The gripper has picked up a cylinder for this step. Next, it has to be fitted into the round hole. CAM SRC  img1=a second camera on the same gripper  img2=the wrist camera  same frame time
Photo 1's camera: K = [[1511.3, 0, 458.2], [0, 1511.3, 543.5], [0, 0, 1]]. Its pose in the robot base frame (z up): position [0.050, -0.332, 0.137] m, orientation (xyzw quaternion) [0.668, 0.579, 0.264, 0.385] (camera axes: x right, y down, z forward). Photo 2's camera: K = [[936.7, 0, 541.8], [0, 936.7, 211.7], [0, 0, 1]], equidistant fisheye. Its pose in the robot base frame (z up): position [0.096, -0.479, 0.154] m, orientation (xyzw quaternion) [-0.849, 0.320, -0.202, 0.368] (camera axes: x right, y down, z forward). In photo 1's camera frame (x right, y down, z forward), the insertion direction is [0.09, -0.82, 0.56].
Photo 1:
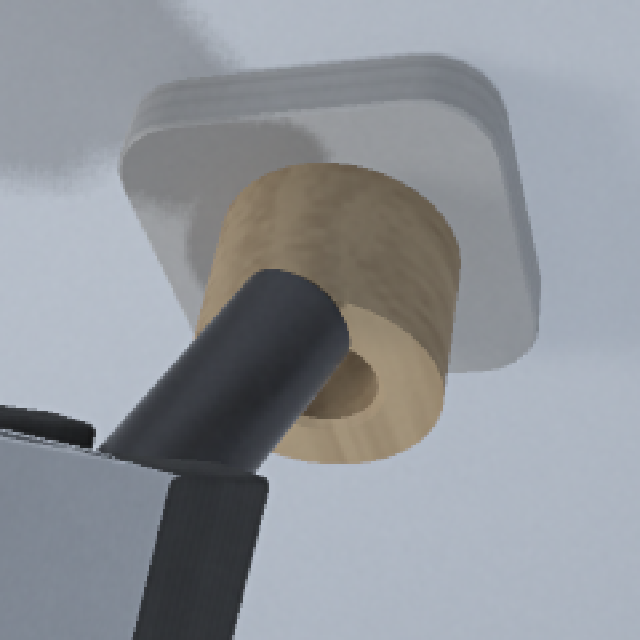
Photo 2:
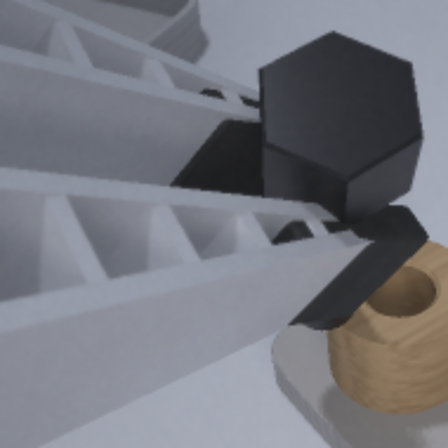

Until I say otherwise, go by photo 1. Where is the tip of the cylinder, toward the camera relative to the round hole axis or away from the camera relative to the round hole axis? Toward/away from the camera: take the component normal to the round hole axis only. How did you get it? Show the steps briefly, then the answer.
Photo 1: tip at (302, 312), round hole at (316, 385)
Photo 2: tip at (322, 300), round hole at (399, 287)
Let g be the gap along the axis, d the offset away from photo 1's camera, and s the offset to the right in photo 1
s ≈ -3.0 mm
In photo 1 it looks -7.0 mm out along the axis: 0.77 g + 0.63 d + 0.01 s = -7.0
In photo 2 it looks -13.9 mm across the axis (right is positive): 0.97 d - 0.26 s = -13.9
Solving: g = 3.3 mm, d = -15.1 mm
So: toward
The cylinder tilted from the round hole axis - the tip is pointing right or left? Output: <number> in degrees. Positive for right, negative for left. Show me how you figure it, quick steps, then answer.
Tip at (302, 312)
20 mm back along its center line: (194, 441)
If it were straight, that would be at (270, 468)
The difference has a component of 79.8 px left
At about 10.72 px/mm, that's 79.8 / 10.72 = 7.4 mm
Its tail end leans asin(7.4 / 20) = 22° that way, so its tip points right
So: 22
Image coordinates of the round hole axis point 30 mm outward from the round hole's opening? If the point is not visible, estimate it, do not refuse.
(272, 613)
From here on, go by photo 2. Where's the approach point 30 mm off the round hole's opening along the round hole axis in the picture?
(401, 160)
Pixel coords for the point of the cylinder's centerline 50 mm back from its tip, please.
(334, 155)
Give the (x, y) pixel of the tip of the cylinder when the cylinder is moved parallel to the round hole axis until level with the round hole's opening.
(323, 313)
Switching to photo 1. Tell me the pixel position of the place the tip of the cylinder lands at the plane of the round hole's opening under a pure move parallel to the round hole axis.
(307, 288)
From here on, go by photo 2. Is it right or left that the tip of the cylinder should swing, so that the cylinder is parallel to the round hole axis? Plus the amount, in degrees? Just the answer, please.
right, 5 degrees
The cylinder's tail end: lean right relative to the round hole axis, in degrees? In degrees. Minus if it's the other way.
5
